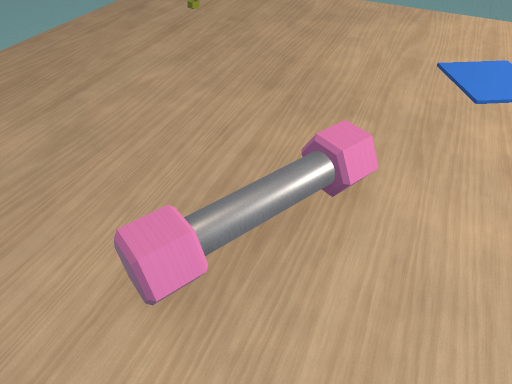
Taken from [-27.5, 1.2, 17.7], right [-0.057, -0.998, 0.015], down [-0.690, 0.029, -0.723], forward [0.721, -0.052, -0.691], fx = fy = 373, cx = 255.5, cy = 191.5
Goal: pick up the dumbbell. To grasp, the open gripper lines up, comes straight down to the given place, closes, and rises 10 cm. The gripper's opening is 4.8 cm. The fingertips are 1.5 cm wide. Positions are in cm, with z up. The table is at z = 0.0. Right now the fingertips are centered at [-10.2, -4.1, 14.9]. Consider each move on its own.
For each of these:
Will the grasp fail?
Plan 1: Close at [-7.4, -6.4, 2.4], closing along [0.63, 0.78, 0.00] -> Yes
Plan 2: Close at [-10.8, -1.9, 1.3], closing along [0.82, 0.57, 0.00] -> No
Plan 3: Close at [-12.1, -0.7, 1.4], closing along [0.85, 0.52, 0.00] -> No
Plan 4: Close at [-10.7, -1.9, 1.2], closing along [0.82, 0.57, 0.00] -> No
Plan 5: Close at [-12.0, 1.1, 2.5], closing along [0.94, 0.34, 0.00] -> Yes
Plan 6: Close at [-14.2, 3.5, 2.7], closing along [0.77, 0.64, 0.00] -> Yes
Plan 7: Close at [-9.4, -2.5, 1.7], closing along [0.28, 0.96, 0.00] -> Yes
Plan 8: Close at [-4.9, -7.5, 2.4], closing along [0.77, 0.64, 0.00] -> Yes
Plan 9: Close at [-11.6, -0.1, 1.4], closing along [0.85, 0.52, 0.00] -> No
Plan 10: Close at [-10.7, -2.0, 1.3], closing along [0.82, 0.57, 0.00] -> No
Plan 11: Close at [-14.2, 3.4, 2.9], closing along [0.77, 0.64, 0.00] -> Yes
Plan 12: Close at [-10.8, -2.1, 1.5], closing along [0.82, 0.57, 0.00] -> No
